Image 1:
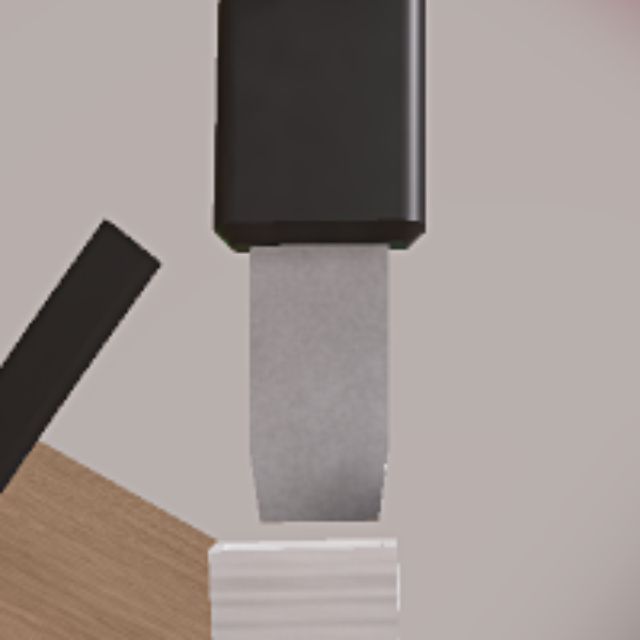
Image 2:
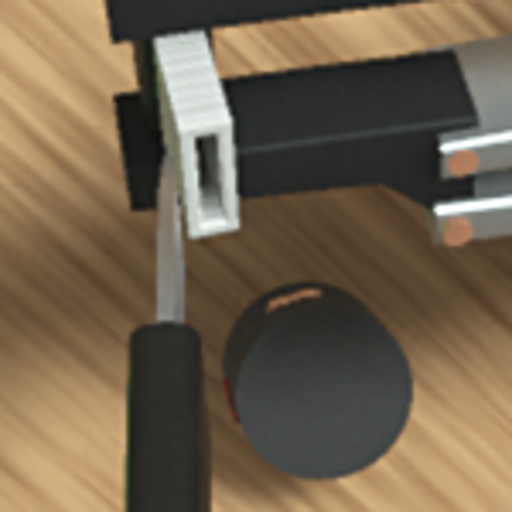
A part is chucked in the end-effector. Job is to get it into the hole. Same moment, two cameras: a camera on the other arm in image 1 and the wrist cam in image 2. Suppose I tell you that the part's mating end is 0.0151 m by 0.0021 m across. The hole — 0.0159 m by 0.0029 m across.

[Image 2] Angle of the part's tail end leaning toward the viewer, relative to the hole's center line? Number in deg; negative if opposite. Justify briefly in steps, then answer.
If it were straight, the part would be seen about 46° from end-on
It's seen about 45° from end-on
Its tail end leans 46 - 45 = 1° toward the viewer, so its tip points away from the viewer
Answer: +1
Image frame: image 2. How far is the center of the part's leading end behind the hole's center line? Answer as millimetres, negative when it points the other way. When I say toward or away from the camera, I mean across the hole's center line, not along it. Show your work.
Image 2: tip at [172, 191], hole at [210, 181]
Image 1: tip at [319, 521], hole at [304, 544]
Let g be the gap along the axis, d the offset away from image 2's camera, and s the offset to the right in image 2
s ≈ -4.9 mm
In image 2 it looks -0.2 mm out along the axis: 0.72 g + 0.7 d + 0.01 s = -0.2
In image 1 it looks 1.8 mm across the axis (right is positive): -1.0 d + 0.05 s = 1.8
Solving: g = 1.8 mm, d = -2.0 mm
Answer: -2.0
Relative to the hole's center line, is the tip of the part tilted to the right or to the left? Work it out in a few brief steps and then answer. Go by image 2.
Tip at [172, 191]
30 mm back along its center line: [170, 373]
If it were straight, that would be at [220, 368]
The difference has a component of 48.5 px to the left
At about 8.58 px/mm, that's 48.5 / 8.58 = 5.7 mm
Its tail end leans asin(5.7 / 30) = 11° that way, so its tip points to the right
Answer: Right
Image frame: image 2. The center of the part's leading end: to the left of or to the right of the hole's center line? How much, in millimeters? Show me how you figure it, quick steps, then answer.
Tip at [172, 191], hole at [210, 181]
Gap along the axis ≈ 1.8 mm
Pushed straight in, it lands at [170, 181]
Its miss has a component of 38.5 px to the left
Scale that way ≈ 7.84 px/mm
Offset = 38.5 / 7.84 = 4.9 mm
Answer: 4.9 mm left
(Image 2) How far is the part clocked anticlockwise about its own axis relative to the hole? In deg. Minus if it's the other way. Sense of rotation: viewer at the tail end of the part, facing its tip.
0
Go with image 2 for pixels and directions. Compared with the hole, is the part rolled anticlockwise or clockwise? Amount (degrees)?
0°
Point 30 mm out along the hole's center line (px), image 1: [297, 259]
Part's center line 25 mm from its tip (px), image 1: [319, 294]
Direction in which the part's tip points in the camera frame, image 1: [0.01, 1.00, 0.04]
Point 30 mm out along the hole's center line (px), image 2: [260, 356]
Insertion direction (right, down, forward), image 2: [-0.25, -0.83, 0.50]
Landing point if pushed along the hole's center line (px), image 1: [320, 537]
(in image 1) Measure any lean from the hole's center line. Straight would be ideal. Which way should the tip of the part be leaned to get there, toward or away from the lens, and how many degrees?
Away from the lens, 11°
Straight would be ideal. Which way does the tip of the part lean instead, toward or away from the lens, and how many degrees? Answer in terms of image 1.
Toward the lens, 11°
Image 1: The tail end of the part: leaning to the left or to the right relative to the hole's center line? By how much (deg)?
1° right
